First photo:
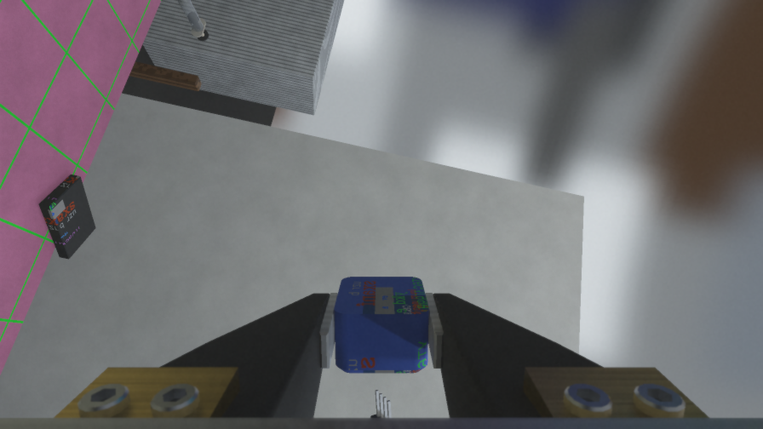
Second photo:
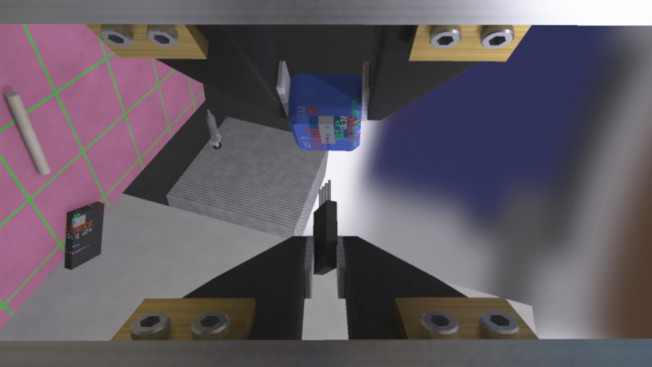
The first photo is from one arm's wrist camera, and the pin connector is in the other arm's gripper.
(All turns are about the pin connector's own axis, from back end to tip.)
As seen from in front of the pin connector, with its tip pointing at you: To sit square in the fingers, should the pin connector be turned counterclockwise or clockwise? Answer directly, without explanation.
Clockwise

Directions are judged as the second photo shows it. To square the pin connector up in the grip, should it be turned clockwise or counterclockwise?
Counterclockwise

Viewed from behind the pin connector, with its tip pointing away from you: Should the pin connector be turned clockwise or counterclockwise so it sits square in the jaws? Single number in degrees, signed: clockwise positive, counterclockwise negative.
-22

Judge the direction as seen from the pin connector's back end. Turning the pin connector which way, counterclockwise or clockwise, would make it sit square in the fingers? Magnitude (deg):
Counterclockwise, 22°

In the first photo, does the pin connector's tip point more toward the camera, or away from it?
Toward
